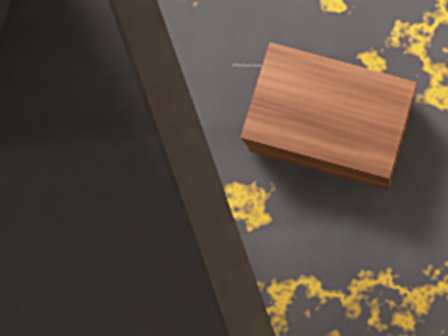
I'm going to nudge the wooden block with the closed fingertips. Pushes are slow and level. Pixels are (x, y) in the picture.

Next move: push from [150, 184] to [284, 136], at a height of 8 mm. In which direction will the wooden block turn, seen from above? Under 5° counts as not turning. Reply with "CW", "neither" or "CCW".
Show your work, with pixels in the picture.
In the picture, it goes mostly right.
The center of mass is at [330, 118].
The push's line passes through the center of mass.
Pushing right, through the center of mass, slides it with almost no turn.
Answer: neither
